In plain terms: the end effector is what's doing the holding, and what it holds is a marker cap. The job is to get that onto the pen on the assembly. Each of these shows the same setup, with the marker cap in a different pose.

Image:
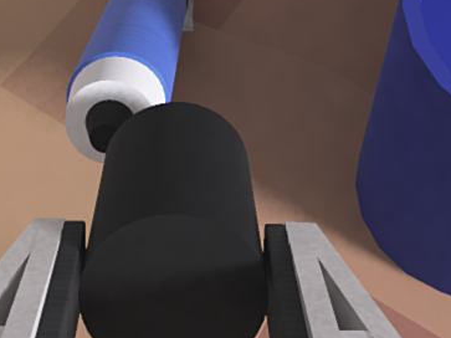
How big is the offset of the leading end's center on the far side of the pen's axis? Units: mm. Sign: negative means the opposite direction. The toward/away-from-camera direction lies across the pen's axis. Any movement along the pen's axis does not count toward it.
0.5
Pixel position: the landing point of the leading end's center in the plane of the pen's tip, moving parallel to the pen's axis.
[177, 157]

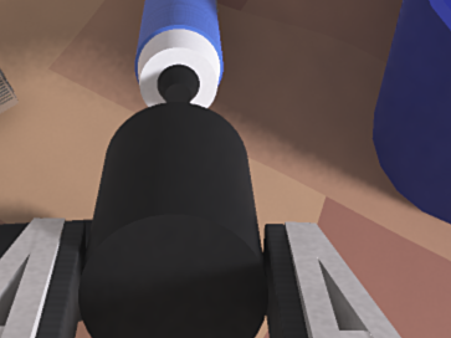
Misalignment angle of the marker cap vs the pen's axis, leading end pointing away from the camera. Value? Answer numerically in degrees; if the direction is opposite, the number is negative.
0
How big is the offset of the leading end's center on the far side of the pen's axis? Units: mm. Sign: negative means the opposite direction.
0.0
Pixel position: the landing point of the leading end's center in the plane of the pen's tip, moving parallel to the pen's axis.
[178, 96]

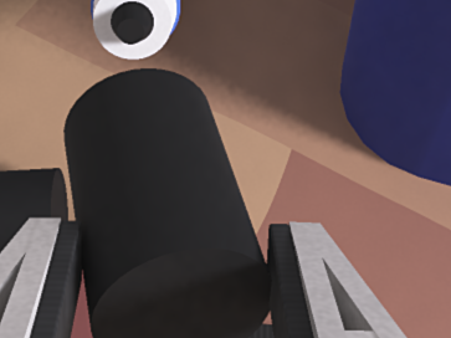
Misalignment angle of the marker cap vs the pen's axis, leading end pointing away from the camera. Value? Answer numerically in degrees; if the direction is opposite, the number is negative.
-16
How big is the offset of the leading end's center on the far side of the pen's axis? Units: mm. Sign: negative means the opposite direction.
3.6
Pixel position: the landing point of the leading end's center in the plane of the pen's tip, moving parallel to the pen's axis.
[147, 54]

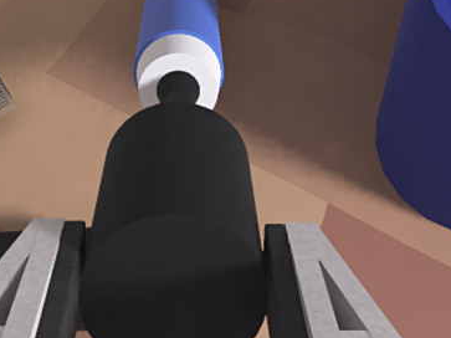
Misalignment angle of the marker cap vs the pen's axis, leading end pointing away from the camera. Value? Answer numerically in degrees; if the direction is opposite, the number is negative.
0
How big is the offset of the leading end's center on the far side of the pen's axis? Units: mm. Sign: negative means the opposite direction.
0.0
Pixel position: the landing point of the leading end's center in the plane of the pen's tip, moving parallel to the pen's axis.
[178, 103]

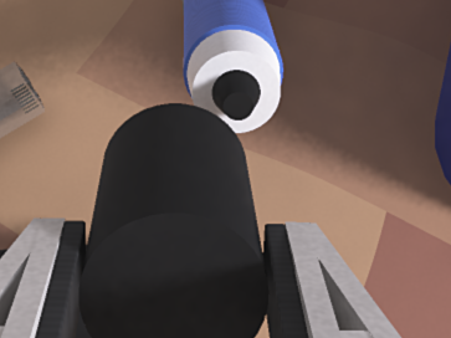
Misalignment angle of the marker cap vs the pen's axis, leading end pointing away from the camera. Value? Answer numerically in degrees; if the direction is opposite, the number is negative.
1
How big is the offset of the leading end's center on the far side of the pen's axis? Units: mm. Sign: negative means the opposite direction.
5.3
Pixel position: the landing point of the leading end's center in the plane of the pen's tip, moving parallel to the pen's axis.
[175, 141]

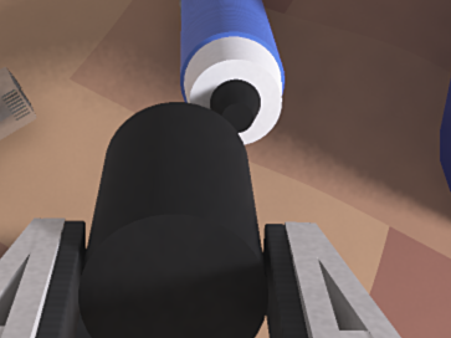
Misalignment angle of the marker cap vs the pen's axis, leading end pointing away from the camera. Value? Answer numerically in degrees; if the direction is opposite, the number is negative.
0
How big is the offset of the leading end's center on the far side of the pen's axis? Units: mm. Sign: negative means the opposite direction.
6.0
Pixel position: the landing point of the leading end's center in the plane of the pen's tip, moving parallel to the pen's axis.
[176, 159]

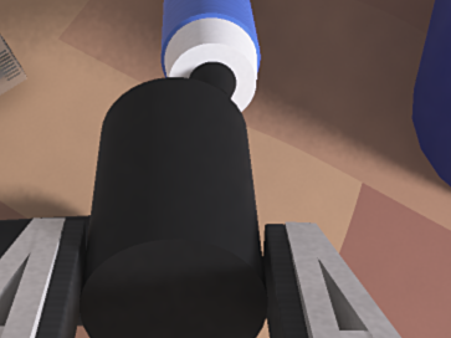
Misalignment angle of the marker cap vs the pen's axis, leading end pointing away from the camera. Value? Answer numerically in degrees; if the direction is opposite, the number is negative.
-7
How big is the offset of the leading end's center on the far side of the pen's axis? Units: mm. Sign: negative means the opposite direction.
-0.2
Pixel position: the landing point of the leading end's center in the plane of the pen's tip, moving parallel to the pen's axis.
[174, 100]
